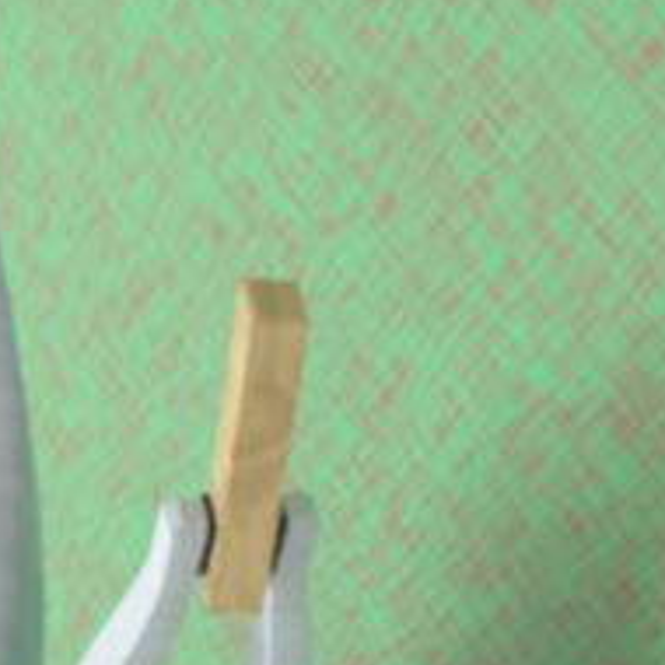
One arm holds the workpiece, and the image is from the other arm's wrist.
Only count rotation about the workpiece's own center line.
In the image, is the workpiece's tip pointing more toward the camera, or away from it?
Toward
